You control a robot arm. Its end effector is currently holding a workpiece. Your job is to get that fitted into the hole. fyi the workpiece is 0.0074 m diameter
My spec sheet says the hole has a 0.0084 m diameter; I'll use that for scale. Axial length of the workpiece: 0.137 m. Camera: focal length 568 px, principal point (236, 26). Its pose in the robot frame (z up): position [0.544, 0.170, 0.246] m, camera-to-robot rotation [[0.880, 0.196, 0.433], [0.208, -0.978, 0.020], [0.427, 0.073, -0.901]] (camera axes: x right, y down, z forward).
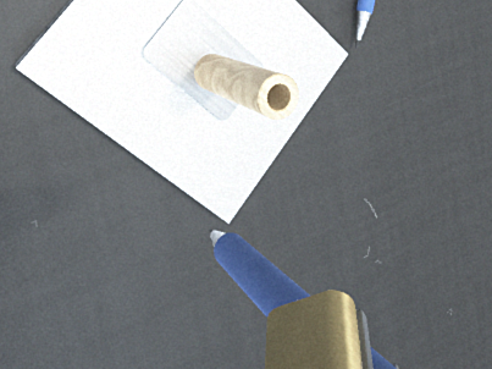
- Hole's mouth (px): (279, 97)
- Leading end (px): (210, 230)
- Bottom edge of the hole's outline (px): (279, 110)
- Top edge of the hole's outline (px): (279, 83)
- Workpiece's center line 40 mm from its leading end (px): (263, 282)
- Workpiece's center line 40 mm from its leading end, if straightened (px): (290, 313)
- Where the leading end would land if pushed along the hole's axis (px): (182, 201)
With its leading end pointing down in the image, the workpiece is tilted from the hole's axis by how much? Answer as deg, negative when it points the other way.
10
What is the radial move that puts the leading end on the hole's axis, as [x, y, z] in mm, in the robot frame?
[24.7, 34.3, 0.0]
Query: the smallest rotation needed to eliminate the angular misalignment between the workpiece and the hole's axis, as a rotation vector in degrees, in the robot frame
[8, 10, 0]
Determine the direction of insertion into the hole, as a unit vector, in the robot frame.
[0.00, 0.00, -1.00]
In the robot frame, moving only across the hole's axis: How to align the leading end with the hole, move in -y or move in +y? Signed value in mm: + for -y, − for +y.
-34
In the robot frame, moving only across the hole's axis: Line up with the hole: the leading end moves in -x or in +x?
+x
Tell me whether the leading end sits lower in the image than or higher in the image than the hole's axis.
Lower
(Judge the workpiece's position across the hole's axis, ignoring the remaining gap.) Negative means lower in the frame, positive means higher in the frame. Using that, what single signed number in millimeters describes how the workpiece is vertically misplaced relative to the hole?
-28 mm
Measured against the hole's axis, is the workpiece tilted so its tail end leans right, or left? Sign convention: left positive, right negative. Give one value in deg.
8
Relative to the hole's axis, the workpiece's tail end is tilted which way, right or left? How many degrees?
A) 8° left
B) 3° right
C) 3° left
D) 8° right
A
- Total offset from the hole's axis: 42 mm
